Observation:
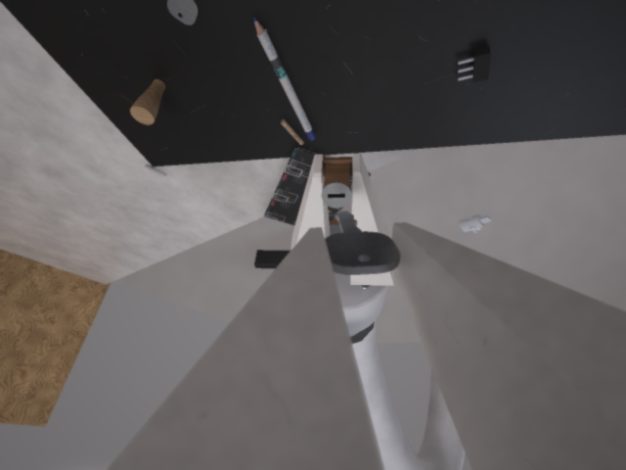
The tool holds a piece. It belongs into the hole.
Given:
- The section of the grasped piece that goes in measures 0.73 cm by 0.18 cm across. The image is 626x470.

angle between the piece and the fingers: 0 degrees
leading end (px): (345, 212)
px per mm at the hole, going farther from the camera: 1.9

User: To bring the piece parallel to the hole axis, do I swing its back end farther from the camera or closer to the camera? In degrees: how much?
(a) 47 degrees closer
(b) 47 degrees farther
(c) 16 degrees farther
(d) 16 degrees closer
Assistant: c
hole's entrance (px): (336, 195)
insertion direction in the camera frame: [0.09, -0.68, 0.73]
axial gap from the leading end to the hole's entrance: 0.9 cm
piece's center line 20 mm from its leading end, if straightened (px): (344, 245)

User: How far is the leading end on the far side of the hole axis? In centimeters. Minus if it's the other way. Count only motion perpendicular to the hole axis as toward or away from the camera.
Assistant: +0.3

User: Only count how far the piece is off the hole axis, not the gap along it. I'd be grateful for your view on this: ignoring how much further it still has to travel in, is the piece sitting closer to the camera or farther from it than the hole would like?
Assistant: farther
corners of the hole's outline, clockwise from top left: (327, 193), (345, 193), (345, 197), (327, 198)
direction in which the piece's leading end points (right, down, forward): [-0.03, -0.46, 0.89]
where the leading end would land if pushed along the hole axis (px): (345, 201)

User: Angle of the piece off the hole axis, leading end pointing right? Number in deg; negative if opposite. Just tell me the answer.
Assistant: -8

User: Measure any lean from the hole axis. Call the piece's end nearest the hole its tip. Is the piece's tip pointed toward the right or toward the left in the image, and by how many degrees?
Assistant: Toward the left, 8°
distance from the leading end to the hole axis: 0.5 cm
